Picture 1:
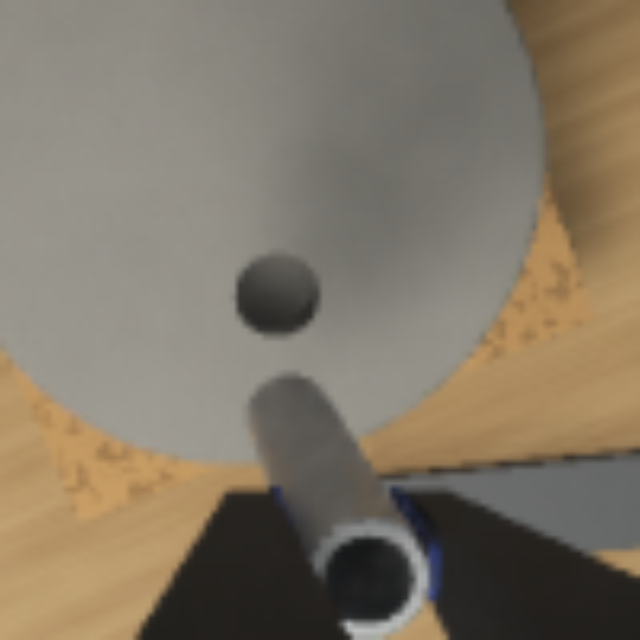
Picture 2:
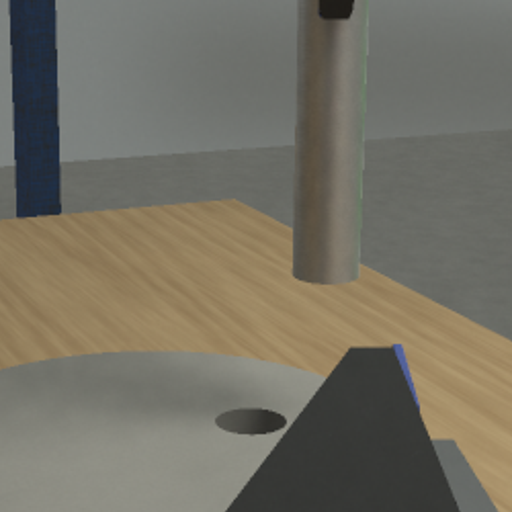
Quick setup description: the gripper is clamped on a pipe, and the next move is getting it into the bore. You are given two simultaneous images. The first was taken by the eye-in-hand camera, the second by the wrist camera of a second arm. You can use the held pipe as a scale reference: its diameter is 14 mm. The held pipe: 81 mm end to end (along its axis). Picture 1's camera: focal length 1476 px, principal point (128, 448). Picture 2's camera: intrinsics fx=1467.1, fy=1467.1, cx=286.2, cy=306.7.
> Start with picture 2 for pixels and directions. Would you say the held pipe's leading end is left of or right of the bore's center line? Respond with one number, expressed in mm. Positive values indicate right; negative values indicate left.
15.2
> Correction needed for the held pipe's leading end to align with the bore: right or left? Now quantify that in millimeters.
15.2 mm left
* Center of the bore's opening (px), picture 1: (277, 295)
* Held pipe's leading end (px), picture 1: (289, 416)
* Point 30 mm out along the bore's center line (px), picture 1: (295, 321)
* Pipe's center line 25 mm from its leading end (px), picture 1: (307, 454)
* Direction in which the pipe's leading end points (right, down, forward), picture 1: [0.00, -0.24, 0.97]
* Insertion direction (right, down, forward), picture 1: [0.00, -0.24, 0.97]
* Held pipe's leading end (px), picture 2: (325, 275)
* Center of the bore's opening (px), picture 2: (250, 421)
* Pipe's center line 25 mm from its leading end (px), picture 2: (329, 156)
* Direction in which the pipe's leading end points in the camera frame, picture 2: [-0.02, 0.96, 0.29]
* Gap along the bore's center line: 33.2 mm
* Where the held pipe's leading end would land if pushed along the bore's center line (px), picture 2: (321, 423)
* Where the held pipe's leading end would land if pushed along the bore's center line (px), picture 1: (270, 377)
